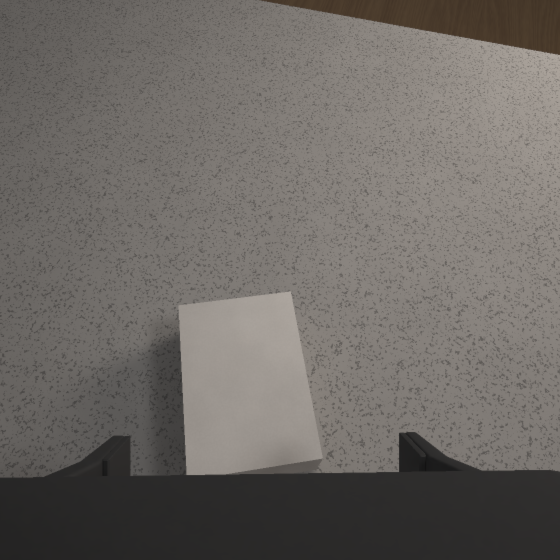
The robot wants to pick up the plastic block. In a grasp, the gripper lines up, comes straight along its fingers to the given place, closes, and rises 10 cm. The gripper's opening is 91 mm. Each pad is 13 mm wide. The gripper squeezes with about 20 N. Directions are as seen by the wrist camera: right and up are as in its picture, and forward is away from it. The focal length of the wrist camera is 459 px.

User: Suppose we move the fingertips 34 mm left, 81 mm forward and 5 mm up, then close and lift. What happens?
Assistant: A finger hits the plastic block on the way in.

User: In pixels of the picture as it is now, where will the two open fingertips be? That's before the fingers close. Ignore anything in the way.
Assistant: [116, 385] and [293, 384]

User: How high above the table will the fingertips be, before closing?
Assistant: 17 mm
